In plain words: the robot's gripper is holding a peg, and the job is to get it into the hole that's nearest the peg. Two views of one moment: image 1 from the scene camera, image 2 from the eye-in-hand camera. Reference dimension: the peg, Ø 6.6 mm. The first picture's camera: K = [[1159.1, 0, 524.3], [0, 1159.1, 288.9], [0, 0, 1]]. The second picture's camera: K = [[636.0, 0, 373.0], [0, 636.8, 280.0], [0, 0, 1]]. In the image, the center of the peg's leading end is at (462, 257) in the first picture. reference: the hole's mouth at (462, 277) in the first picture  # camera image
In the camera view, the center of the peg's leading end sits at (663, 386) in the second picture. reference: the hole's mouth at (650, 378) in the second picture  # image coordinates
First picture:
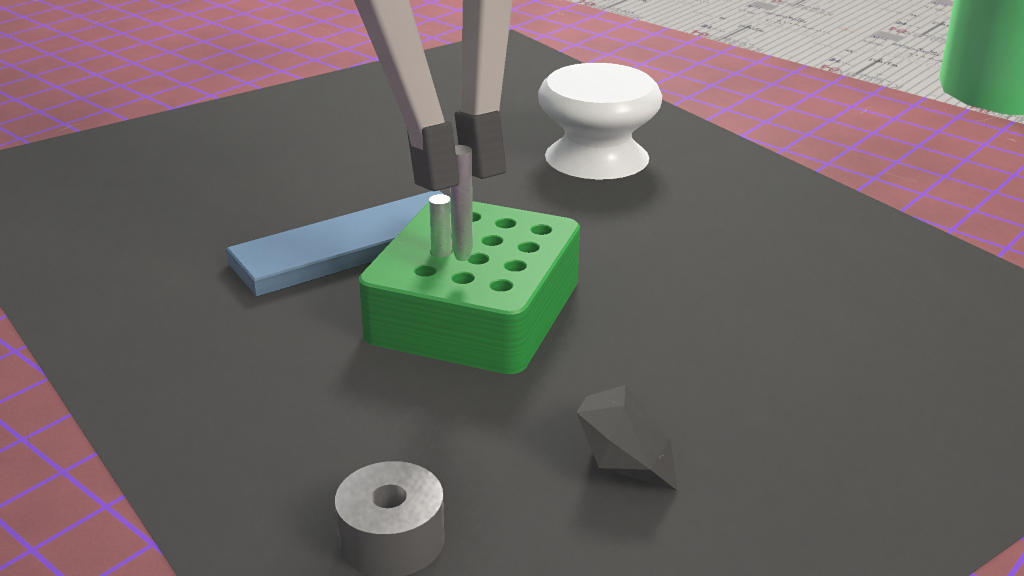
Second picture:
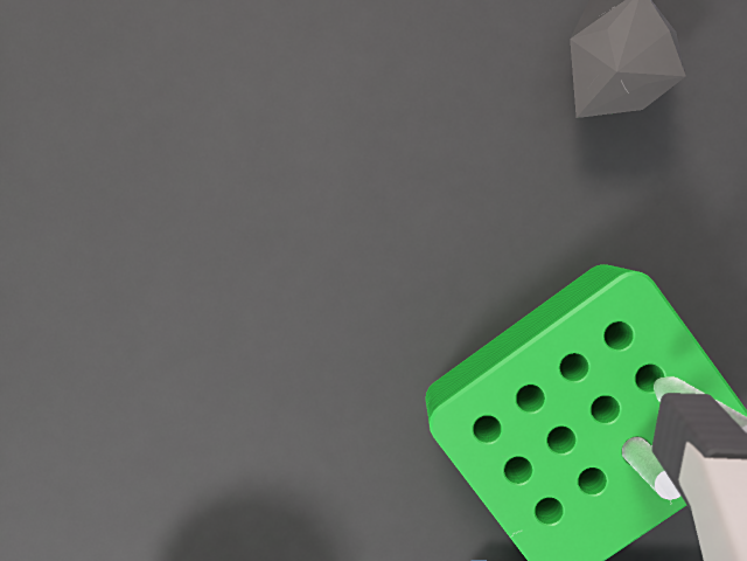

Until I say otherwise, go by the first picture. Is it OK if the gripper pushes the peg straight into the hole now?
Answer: Yes. It's lined up and straight, so slide it straight in.

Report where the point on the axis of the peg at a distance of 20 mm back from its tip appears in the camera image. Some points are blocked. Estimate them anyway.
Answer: (461, 199)

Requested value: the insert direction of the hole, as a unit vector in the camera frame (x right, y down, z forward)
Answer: [-0.01, 0.85, 0.53]

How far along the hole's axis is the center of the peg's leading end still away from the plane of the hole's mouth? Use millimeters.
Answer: 7 mm

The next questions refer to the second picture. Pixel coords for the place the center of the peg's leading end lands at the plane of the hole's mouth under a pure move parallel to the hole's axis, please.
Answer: (650, 378)

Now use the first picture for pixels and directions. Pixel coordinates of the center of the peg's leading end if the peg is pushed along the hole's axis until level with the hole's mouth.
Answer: (462, 277)

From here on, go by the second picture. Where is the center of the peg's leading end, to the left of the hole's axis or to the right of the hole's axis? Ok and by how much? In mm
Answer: 0 mm
